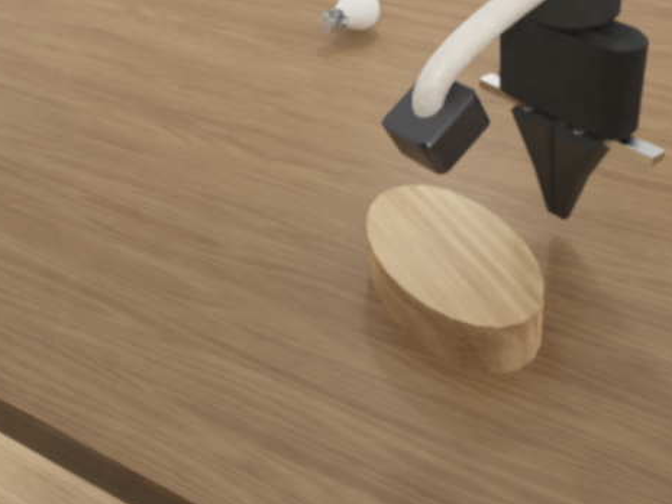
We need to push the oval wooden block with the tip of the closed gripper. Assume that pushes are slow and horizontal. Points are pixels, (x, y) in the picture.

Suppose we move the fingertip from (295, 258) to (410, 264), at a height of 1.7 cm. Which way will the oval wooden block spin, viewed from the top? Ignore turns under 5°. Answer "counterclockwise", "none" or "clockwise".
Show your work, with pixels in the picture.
In the picture, it goes mostly right.
The center of mass is at (451, 270). Projected to the push's height, it's at (450, 265).
The push's line passes through the center of mass.
Pushing right, through the center of mass, slides it with almost no turn.
Answer: none
